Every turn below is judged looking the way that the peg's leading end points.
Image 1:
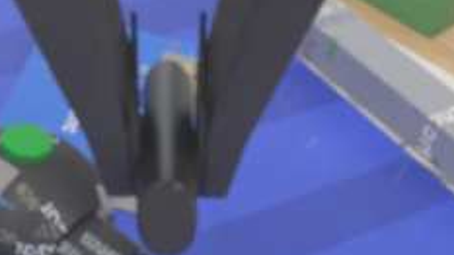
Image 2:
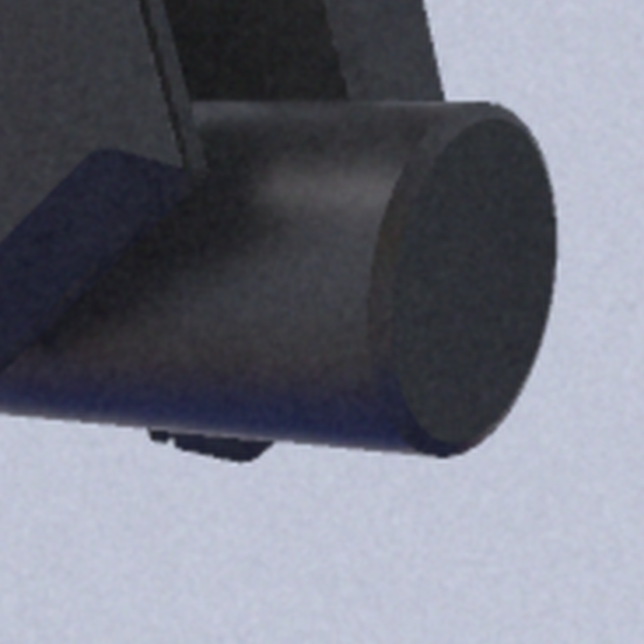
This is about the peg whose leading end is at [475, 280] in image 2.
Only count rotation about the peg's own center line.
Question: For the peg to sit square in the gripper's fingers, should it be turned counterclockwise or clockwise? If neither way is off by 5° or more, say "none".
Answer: none
